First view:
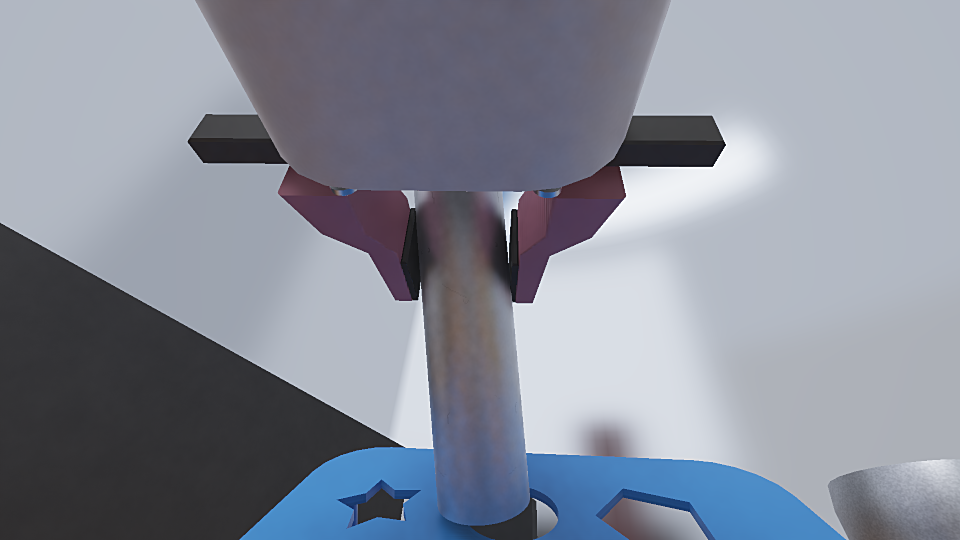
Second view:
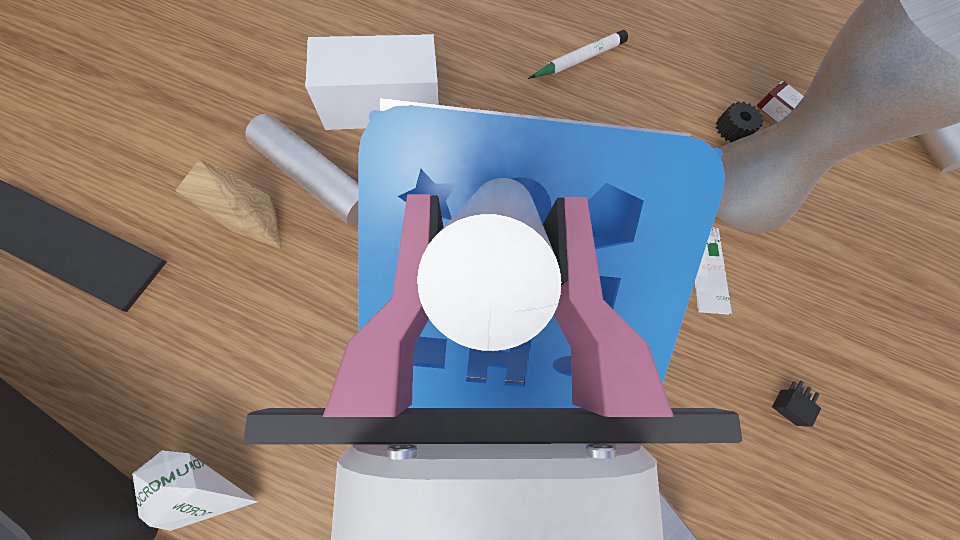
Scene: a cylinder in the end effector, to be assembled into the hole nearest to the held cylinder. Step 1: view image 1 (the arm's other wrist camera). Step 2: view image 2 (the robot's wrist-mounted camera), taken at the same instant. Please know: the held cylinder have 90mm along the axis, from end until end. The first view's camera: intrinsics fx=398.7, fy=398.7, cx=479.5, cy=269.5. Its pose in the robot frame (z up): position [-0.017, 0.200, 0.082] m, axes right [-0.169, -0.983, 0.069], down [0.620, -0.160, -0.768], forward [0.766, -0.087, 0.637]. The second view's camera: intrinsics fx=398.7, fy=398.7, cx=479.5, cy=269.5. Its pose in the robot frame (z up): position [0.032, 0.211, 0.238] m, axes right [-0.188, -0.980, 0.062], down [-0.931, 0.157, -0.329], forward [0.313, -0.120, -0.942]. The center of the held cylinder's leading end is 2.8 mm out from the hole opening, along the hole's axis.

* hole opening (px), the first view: [510, 510]
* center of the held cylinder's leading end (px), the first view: [483, 499]
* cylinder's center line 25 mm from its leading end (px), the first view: [475, 401]
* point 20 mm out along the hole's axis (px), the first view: [509, 432]
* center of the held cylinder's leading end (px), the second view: [502, 209]
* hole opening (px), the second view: [519, 209]
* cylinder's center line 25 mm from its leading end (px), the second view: [500, 220]
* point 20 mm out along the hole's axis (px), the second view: [525, 221]
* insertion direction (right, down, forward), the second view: [0.01, -0.35, 0.94]
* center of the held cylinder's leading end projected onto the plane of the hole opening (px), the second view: [501, 208]
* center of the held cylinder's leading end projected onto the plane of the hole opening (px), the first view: [483, 509]
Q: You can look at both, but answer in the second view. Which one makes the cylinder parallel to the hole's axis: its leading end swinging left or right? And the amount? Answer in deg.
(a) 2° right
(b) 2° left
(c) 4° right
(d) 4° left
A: d
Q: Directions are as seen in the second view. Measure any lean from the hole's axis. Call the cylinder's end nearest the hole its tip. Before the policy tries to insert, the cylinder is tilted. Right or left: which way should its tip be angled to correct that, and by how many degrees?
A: Left, 4 degrees
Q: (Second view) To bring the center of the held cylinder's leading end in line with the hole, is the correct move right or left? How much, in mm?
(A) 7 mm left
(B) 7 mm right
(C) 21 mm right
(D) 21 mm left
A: B
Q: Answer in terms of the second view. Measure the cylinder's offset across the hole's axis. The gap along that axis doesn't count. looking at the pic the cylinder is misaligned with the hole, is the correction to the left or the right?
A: to the right
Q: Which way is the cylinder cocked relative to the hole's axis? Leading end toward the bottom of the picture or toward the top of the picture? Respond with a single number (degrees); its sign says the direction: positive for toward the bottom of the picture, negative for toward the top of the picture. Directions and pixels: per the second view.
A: 4
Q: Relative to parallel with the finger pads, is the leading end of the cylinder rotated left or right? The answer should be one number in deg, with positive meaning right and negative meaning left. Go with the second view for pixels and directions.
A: 6
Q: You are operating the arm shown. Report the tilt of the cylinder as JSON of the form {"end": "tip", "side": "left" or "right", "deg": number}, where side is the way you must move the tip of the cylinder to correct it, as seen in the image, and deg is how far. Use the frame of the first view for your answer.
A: {"end": "tip", "side": "left", "deg": 4}
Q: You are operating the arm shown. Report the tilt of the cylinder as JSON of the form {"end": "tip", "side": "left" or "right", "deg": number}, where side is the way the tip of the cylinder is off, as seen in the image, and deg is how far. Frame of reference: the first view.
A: {"end": "tip", "side": "right", "deg": 4}
